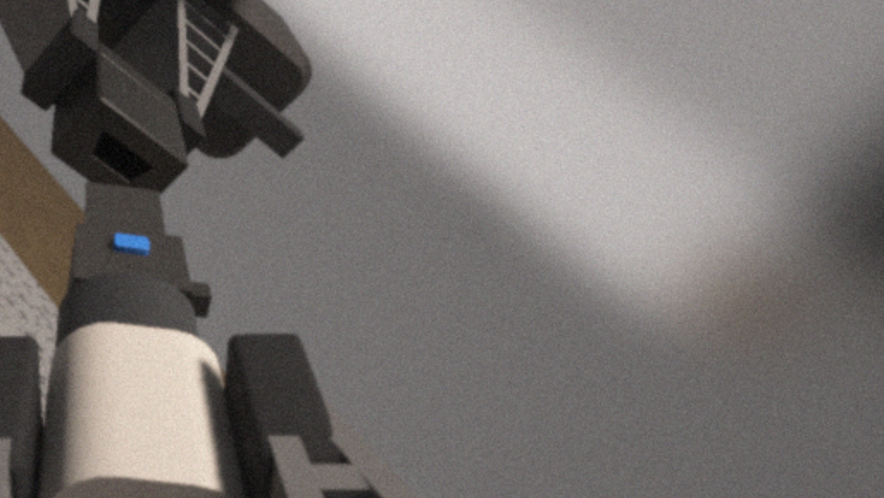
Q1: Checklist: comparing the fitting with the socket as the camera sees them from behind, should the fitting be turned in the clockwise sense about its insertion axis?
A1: Yes
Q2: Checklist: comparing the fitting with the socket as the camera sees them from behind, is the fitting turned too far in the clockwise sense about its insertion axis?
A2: No
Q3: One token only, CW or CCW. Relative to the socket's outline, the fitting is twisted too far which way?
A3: CCW
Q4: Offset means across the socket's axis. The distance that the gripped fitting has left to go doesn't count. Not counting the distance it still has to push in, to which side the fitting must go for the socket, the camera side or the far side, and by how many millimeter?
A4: To the far side, 2 mm.
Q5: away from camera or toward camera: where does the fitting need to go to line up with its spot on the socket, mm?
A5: away from camera, 2 mm
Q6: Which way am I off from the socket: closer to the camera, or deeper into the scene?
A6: Closer to the camera.
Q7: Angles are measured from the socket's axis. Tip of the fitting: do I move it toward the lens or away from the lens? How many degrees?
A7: Toward the lens, 5°
